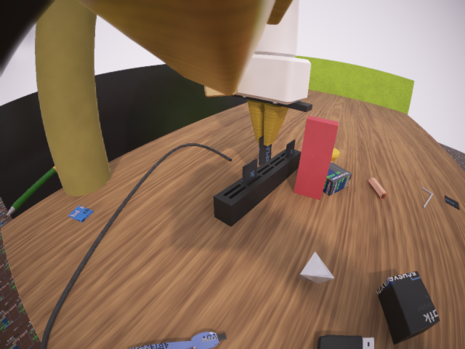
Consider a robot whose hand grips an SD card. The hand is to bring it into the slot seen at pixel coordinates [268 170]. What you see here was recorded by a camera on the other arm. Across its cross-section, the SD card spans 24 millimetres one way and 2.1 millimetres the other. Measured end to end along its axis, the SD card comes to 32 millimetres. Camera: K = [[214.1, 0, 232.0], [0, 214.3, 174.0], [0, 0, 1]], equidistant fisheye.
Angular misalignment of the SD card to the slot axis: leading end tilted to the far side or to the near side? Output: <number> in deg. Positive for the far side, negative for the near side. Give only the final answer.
-5
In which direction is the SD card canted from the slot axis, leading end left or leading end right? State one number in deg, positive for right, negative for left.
3
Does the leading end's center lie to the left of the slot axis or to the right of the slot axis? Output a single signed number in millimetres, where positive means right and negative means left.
-4.7
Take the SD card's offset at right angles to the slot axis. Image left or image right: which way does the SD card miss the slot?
Image left
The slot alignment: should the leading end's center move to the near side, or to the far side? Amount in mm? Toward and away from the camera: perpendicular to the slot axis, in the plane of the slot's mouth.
Hard to tell from this view: probably between 7.0 mm to the near side and 4.0 mm to the far side. I'd look again from closer, or from another side.
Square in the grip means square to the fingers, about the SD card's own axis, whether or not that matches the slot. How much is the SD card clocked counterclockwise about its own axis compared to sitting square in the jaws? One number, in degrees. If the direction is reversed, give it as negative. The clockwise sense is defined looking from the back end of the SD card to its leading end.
0
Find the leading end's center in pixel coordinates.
[264, 162]
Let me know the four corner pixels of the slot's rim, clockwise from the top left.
[261, 174], [272, 166], [274, 167], [263, 175]
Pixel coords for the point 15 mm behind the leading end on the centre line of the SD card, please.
[265, 149]
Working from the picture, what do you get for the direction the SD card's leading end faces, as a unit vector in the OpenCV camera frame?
[0.02, 0.90, 0.43]
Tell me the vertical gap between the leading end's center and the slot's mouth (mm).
9.3
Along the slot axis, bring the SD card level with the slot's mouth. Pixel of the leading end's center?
[264, 169]
